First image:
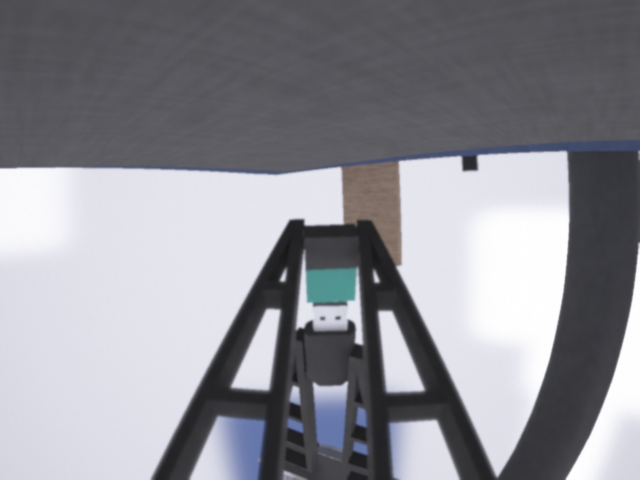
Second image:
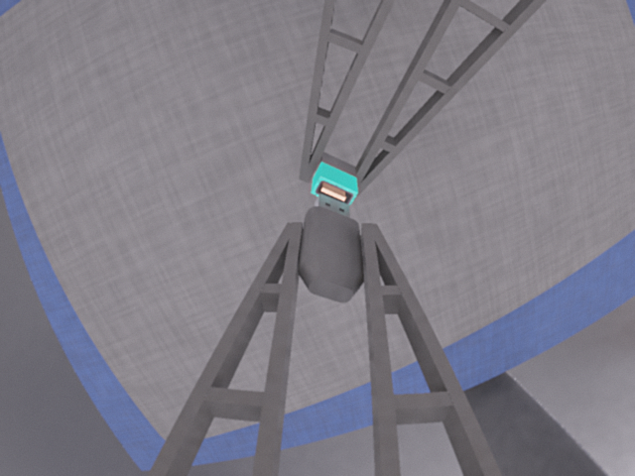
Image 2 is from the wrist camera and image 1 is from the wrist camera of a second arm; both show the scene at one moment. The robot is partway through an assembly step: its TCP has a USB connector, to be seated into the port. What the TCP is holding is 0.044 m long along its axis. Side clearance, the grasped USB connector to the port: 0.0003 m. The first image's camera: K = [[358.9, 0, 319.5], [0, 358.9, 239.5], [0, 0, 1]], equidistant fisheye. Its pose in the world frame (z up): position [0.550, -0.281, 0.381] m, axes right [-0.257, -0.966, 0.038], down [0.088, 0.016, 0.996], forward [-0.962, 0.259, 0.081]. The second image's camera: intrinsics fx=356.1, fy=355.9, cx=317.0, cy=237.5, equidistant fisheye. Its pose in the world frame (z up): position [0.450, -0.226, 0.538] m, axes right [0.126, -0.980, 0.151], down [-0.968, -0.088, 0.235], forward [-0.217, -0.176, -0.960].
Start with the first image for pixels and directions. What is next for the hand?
Twist the USB connector 2.3 degrees clockwise, as seen from its back end. Shift the USB connector 1.9 mm to the near side. Then slide it straight in.
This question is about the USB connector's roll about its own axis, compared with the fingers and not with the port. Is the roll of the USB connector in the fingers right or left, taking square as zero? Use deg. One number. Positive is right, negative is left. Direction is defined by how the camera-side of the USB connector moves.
24.0
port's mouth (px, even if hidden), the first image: (330, 294)
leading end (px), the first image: (330, 301)
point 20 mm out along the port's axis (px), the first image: (330, 337)
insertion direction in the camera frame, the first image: [-0.01, -0.87, -0.50]
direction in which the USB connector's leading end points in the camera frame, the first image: [-0.02, -0.86, -0.50]
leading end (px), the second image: (332, 203)
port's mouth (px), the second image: (334, 193)
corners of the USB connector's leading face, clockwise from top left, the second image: (319, 193), (349, 204), (344, 214), (314, 202)
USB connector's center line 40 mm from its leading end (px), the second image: (331, 280)
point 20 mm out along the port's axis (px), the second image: (334, 223)
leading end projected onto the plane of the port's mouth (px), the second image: (332, 197)
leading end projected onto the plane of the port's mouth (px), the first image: (330, 291)
